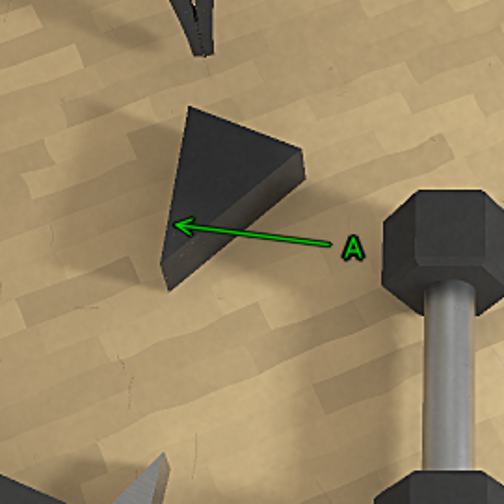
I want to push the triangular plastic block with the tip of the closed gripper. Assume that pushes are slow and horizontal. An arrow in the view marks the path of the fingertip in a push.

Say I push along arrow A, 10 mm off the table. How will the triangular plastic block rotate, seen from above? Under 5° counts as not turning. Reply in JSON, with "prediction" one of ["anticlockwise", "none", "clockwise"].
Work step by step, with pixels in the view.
The push goes from (329, 244) to (176, 224).
In the view, it goes mostly left.
The center of mass is at (220, 186). Projected to the push's height, it's at (222, 191).
The push's line passes below the center of mass.
Pushing left, below the center of mass, turns it clockwise.
Answer: {"prediction": "clockwise"}
